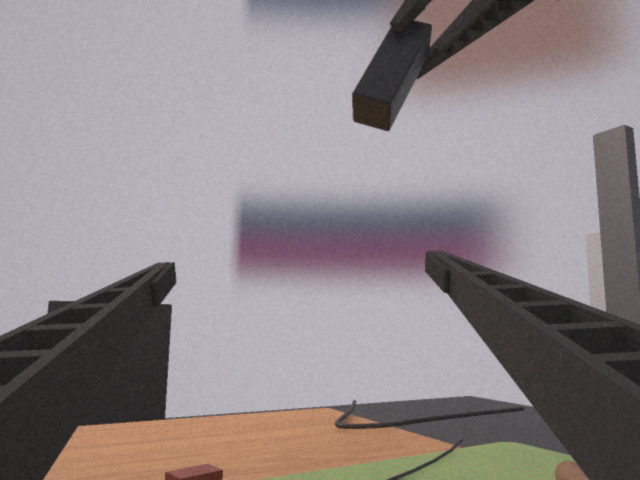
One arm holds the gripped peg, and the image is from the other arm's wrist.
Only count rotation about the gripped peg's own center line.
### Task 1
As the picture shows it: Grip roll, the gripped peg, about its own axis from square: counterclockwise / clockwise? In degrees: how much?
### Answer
Clockwise, 22.1°
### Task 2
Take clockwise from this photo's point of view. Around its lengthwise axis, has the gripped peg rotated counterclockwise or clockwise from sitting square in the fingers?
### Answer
Clockwise
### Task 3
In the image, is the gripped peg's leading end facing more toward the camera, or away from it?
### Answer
Toward
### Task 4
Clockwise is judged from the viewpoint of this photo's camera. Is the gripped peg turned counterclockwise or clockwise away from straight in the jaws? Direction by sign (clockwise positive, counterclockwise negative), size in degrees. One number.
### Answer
22.1
